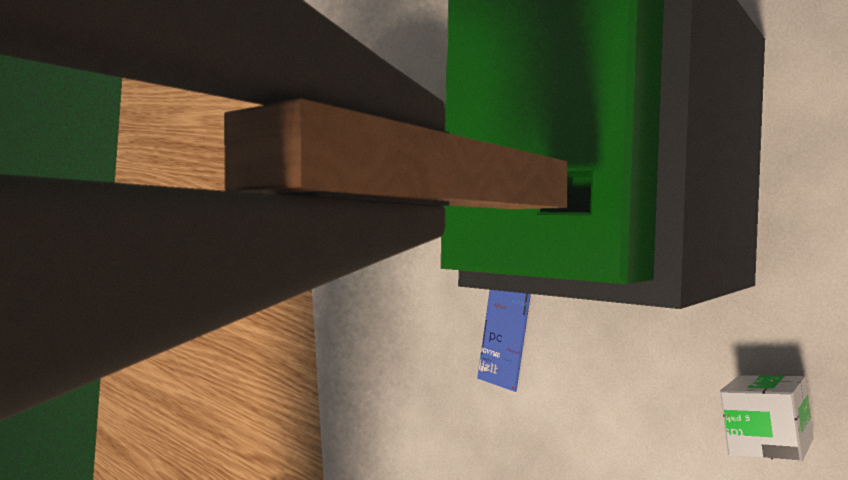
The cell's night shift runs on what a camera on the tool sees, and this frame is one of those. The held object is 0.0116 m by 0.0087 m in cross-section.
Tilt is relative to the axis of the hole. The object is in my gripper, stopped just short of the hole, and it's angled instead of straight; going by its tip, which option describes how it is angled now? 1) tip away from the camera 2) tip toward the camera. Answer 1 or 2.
1
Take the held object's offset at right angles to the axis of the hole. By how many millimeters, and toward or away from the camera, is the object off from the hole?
4 mm toward the camera.
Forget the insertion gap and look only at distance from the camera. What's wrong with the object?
Too close to the camera.
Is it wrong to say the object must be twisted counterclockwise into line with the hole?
Yes
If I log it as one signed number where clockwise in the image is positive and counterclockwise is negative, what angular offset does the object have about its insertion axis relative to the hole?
-2°
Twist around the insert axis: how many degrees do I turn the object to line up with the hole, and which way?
2°, clockwise
